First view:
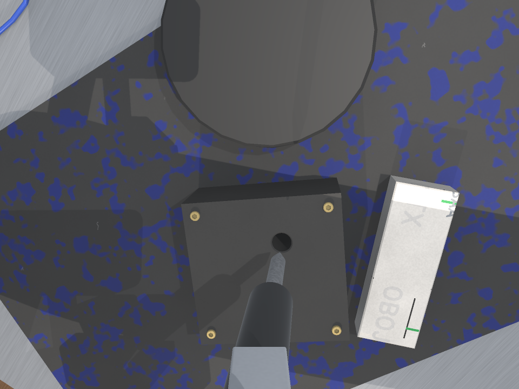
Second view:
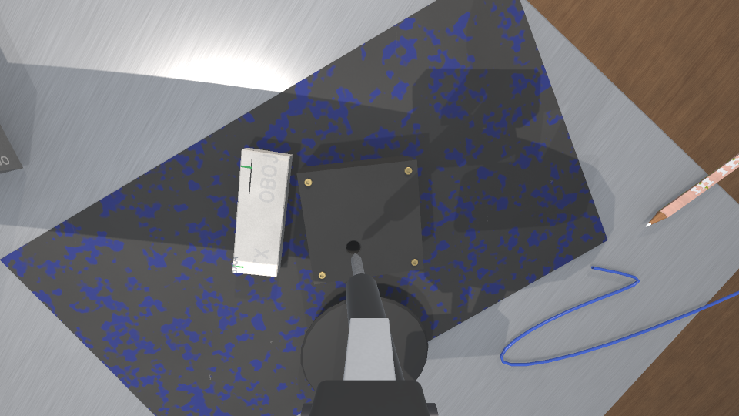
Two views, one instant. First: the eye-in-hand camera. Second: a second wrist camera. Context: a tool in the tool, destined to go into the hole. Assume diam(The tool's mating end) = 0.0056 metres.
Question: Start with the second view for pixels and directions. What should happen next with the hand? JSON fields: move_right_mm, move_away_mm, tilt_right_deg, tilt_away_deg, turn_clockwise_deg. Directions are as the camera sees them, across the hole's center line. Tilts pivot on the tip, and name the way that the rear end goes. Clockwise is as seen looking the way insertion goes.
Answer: {"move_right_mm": -0.2, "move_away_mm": 0.5, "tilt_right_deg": 0, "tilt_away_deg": 1, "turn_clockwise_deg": 0}

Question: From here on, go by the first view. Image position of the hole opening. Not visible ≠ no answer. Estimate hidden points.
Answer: x=281, y=242

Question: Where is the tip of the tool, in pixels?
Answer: x=279, y=253

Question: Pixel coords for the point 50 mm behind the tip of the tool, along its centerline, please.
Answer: x=268, y=317

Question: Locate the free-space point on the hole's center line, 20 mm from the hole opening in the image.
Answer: x=278, y=260

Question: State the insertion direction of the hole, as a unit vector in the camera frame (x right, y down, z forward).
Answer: [0.11, -0.24, 0.97]

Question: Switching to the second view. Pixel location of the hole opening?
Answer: x=353, y=247

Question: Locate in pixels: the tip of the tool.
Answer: x=355, y=253

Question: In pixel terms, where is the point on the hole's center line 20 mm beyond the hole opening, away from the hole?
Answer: x=355, y=261

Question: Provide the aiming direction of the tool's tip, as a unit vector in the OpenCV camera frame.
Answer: [-0.11, -0.23, 0.97]

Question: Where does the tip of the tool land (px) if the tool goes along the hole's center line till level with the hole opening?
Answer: x=353, y=246

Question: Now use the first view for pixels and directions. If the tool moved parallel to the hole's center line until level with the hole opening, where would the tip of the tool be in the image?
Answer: x=281, y=243
